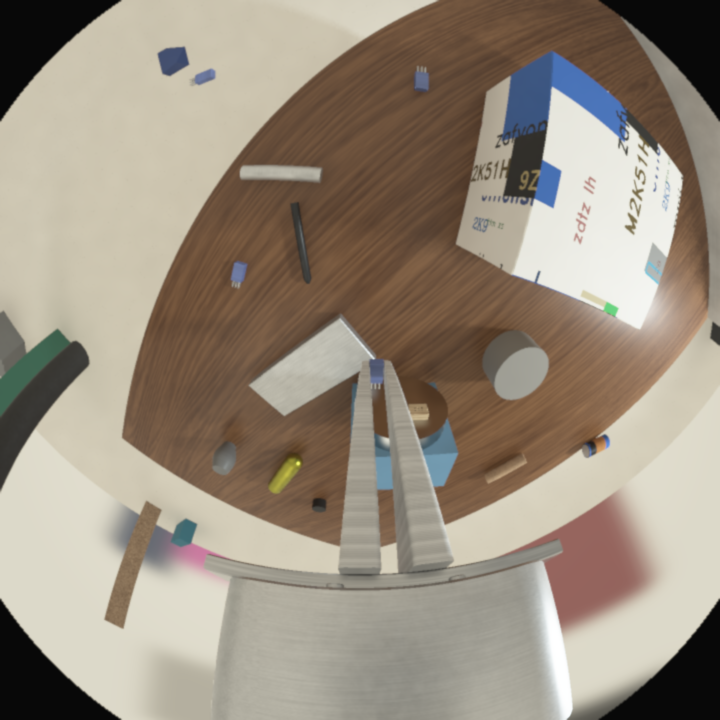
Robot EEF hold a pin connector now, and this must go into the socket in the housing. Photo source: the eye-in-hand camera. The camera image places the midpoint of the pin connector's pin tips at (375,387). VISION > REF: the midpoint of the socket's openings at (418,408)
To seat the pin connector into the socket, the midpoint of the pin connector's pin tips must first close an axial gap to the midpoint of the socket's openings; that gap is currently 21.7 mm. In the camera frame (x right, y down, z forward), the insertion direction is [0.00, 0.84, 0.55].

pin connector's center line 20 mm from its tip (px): (376,362)
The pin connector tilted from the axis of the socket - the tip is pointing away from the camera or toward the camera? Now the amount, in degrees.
toward, 1.7°
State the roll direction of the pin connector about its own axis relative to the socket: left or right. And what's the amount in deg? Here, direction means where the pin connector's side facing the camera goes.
Unclear from this view: somewhere between 17.0° left and 26.0° right. A closer look or another angle would help.
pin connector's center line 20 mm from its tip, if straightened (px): (376,362)
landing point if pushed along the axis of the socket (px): (374,411)
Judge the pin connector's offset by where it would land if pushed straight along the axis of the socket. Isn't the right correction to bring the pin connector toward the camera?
No
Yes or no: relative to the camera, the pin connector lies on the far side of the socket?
No
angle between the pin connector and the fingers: 91.4°
